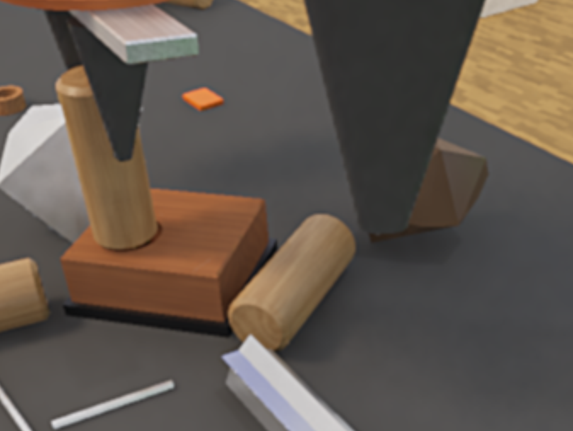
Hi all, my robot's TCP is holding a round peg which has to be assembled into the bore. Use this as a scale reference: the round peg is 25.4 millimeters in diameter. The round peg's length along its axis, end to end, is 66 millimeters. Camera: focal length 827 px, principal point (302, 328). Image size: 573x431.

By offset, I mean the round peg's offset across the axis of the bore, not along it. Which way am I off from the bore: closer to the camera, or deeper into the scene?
Closer to the camera.
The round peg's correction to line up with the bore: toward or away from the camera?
Away
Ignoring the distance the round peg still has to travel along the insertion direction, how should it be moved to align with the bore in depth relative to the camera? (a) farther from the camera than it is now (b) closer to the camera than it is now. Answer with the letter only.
a
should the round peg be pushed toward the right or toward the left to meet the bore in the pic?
toward the right
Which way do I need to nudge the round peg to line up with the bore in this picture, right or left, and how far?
Right, 1 mm
